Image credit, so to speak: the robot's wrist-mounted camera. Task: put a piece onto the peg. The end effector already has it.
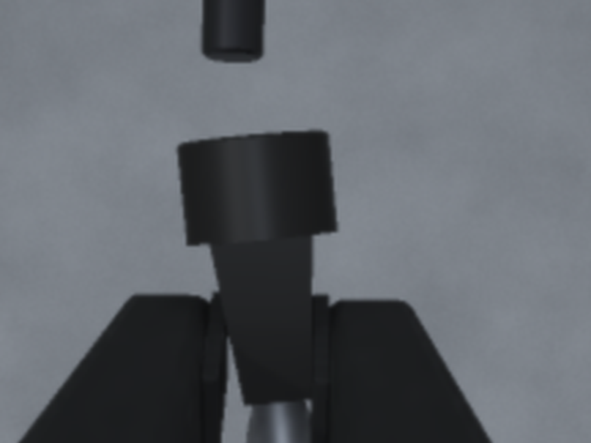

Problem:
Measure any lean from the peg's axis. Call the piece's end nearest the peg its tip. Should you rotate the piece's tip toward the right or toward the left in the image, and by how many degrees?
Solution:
Toward the right, 7°
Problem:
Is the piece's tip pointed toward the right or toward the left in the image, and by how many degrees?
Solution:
Toward the left, 7°
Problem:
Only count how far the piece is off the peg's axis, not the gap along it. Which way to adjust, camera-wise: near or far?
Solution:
Far.
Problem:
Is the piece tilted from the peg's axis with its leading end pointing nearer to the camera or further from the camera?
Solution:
Nearer
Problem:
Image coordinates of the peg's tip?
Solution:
(232, 57)
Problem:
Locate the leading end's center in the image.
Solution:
(252, 137)
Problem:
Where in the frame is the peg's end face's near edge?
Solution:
(232, 52)
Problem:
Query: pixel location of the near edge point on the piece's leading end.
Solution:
(254, 133)
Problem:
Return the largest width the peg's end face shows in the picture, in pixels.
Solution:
63 px
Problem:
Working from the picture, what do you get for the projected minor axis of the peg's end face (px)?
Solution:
12 px
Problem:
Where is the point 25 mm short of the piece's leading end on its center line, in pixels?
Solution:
(279, 416)
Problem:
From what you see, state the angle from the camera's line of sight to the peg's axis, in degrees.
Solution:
80°
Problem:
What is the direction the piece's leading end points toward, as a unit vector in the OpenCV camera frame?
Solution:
[-0.09, -0.99, -0.12]
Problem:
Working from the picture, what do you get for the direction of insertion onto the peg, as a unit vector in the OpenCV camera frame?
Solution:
[0.03, -1.00, -0.02]
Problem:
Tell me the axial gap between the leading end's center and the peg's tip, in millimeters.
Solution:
7.6 mm
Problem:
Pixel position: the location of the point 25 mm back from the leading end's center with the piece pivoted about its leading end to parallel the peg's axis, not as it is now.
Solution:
(246, 420)
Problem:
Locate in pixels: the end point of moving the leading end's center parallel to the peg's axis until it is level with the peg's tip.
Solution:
(254, 51)
